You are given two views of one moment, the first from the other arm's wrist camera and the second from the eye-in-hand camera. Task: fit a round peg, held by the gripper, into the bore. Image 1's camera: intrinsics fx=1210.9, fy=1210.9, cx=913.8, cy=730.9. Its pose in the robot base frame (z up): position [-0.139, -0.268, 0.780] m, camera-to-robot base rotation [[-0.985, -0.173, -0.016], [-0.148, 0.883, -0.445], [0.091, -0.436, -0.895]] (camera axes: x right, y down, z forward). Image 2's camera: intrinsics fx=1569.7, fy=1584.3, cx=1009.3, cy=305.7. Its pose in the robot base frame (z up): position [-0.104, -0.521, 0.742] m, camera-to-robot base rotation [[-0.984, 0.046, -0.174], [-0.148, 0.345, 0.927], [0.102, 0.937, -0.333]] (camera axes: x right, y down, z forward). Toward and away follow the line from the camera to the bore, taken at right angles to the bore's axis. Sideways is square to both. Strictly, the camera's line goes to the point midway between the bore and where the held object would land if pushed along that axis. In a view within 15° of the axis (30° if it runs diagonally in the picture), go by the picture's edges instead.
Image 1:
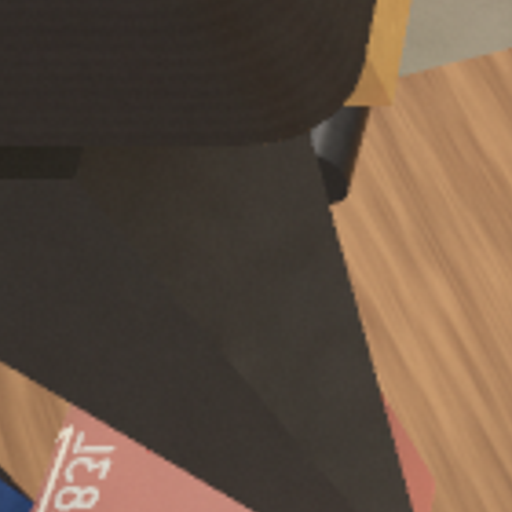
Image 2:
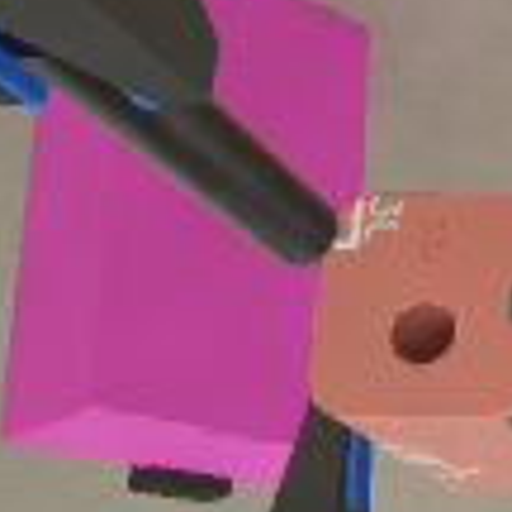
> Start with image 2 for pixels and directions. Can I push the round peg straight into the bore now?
Yes. It's lined up and straight, so guide it straight in.

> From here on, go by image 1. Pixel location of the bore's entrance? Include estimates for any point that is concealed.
(249, 407)

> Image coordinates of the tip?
(314, 178)

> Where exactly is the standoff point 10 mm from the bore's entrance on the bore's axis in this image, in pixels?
(271, 331)

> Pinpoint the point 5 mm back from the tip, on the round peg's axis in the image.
(323, 147)

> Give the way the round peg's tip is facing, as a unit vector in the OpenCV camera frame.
[0.00, 0.91, -0.42]

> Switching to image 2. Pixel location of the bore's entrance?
(422, 331)

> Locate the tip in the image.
(301, 231)

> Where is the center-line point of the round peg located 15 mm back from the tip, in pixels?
(227, 168)

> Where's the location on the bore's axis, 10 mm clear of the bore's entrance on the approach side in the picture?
(389, 304)

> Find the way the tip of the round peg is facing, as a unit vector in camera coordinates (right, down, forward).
[0.00, 0.31, 0.95]

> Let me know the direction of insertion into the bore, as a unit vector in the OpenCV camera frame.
[0.00, 0.31, 0.95]

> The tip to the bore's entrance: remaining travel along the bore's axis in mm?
32.5 mm

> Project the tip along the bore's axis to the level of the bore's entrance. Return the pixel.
(422, 331)

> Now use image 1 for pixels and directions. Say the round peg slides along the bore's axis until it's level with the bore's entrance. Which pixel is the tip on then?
(249, 407)
